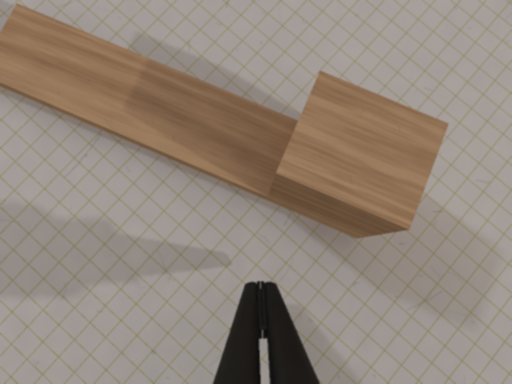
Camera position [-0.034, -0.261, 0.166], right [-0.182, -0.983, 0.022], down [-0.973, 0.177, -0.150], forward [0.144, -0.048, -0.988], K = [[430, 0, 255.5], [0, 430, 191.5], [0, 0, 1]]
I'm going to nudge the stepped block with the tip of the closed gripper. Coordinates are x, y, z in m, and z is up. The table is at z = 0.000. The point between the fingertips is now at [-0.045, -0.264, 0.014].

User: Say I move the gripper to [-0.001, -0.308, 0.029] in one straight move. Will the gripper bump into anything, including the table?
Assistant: Yes
